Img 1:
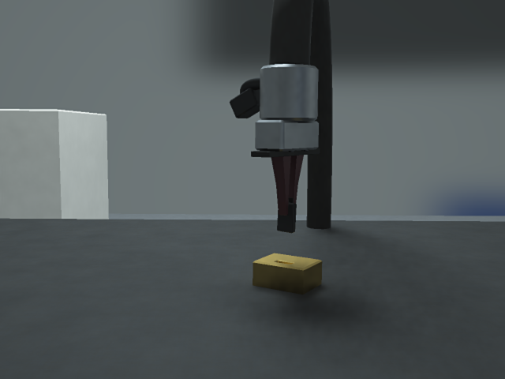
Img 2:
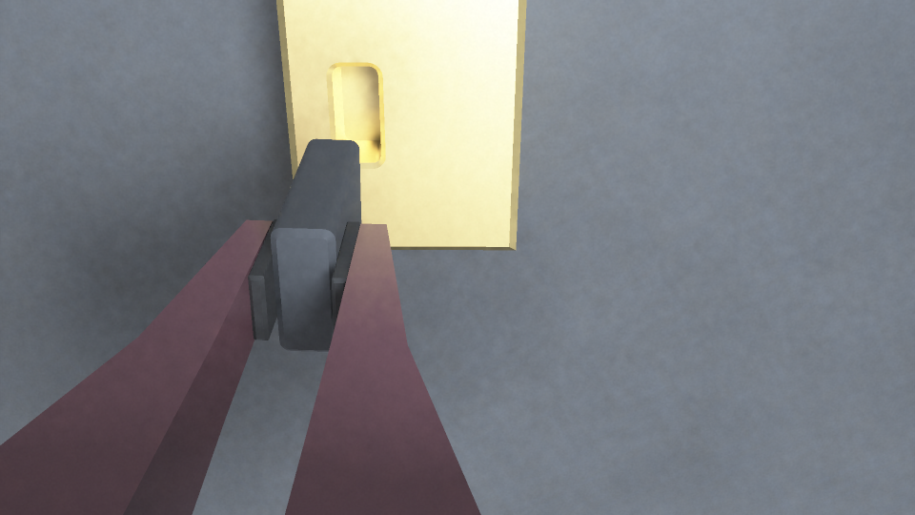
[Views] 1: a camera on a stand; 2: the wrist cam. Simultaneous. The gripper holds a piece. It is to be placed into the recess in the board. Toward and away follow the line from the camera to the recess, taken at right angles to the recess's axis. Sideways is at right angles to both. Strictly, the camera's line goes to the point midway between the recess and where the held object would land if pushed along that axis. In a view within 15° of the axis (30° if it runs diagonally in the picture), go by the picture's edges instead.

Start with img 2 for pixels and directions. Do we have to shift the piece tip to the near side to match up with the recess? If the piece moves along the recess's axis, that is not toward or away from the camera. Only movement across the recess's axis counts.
yes

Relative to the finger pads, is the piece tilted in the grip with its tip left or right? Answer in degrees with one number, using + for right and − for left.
0

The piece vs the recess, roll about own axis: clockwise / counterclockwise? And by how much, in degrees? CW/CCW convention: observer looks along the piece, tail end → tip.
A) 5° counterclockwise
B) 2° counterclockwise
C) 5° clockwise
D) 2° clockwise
D

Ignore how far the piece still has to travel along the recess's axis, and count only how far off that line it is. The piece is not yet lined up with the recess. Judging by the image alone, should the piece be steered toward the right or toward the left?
Toward the left

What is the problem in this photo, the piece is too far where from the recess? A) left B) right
B

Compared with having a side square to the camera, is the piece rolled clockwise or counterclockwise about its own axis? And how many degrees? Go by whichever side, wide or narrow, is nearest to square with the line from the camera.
17° counterclockwise

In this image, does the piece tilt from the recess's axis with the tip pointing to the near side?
yes

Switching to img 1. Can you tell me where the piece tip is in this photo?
[285, 231]

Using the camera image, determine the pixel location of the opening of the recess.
[284, 262]

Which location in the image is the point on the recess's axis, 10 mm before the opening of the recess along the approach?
[284, 253]

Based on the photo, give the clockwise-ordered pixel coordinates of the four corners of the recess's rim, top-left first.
[274, 261], [278, 260], [294, 262], [290, 264]

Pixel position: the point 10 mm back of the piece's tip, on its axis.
[286, 222]

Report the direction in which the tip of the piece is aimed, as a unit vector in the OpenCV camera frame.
[-0.04, 0.99, 0.14]

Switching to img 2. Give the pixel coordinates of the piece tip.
[336, 192]

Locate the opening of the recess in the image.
[356, 117]

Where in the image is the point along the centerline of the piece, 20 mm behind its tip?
[319, 249]

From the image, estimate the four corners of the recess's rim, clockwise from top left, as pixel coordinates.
[330, 67], [377, 67], [381, 164], [337, 164]

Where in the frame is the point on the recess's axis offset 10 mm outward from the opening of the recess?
[351, 133]

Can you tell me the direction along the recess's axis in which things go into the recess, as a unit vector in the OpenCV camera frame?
[0.00, -0.46, 0.89]

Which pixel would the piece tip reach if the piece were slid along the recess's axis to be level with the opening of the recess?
[357, 125]

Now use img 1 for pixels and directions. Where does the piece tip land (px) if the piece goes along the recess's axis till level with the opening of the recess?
[285, 262]
